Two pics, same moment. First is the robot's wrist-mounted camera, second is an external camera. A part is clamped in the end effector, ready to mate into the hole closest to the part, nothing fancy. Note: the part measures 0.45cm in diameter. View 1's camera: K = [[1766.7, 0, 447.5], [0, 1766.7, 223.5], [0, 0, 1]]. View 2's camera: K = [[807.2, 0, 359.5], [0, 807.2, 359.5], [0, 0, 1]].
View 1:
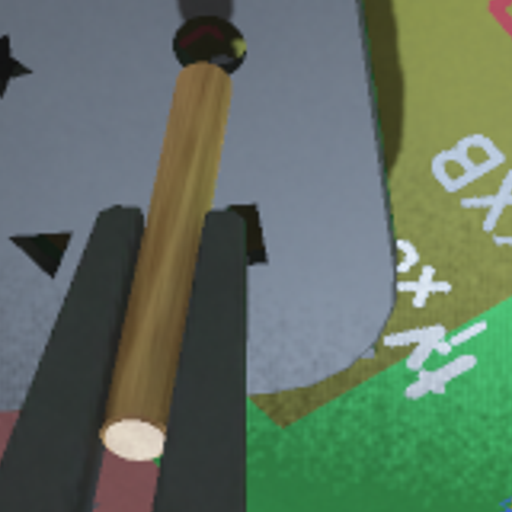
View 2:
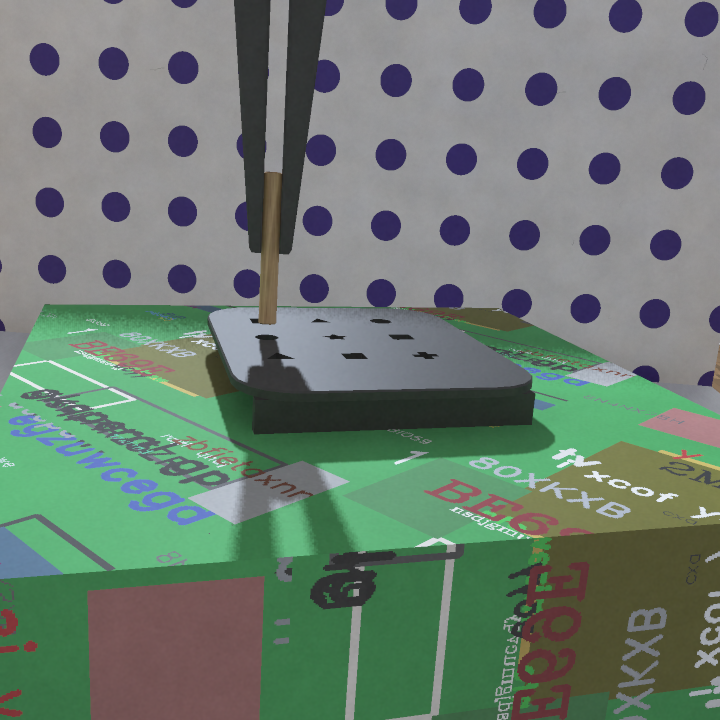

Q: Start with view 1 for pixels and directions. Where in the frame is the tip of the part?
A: (205, 82)
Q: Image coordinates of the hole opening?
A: (209, 47)
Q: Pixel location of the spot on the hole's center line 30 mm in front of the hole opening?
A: (159, 274)
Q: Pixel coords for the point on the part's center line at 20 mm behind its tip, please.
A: (171, 253)
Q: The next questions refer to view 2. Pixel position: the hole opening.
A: (266, 337)
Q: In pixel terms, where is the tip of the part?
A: (267, 323)
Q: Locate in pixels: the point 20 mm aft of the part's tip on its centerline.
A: (270, 244)
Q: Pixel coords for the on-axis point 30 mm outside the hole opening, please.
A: (270, 217)
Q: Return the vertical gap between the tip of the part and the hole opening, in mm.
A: 3
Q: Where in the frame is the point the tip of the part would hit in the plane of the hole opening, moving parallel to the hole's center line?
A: (266, 336)
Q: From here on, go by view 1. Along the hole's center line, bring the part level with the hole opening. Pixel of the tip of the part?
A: (209, 62)
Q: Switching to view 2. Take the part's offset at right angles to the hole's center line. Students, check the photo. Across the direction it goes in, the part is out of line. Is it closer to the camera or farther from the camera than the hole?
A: Farther
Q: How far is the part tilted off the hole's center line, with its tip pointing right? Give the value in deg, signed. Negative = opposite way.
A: 0
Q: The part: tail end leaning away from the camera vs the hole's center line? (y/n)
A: yes
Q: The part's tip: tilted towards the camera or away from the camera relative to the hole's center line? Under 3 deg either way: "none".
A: towards
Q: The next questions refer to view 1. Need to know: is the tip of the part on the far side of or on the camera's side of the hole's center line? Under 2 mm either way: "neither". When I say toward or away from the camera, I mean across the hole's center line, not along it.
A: neither
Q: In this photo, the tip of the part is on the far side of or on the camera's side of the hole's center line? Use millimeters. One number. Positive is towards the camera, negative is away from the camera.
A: -1
